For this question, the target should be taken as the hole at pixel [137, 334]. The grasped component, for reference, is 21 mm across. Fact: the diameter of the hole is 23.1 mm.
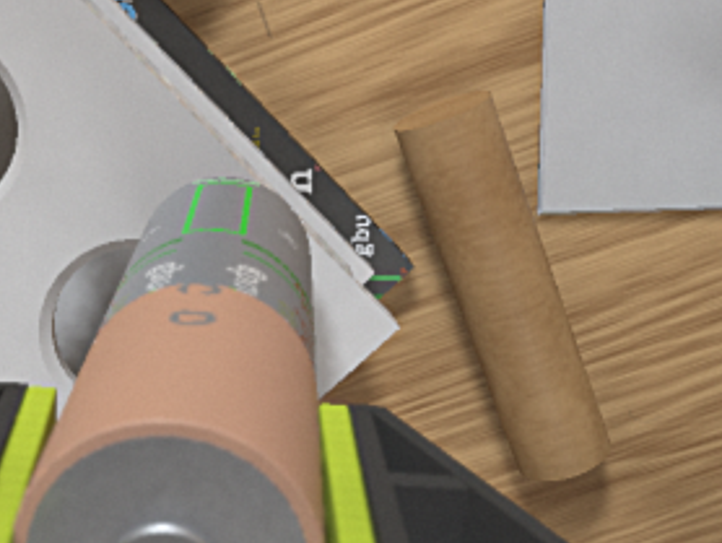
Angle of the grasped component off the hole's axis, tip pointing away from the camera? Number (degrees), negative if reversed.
-2
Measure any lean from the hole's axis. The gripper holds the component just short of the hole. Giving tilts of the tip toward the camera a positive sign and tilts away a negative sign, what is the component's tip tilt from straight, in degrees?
+2°
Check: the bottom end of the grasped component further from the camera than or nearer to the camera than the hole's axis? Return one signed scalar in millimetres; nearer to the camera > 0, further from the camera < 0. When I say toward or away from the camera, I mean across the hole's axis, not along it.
14.2
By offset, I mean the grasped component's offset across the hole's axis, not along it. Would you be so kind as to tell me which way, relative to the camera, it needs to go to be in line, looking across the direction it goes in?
Away from the camera
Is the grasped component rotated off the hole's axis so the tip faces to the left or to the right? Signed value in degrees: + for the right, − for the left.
3
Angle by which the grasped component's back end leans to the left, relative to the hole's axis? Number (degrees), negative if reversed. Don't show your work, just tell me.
3
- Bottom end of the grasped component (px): [225, 259]
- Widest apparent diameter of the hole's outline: 174 px
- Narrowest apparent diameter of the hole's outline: 164 px
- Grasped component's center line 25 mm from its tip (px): [211, 330]
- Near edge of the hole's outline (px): [147, 251]
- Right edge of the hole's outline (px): [223, 345]
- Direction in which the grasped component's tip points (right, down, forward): [0.04, -0.27, 0.96]
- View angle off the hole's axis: 19°
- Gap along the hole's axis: 9.3 mm
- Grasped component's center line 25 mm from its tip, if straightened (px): [225, 322]
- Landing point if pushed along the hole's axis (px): [225, 240]
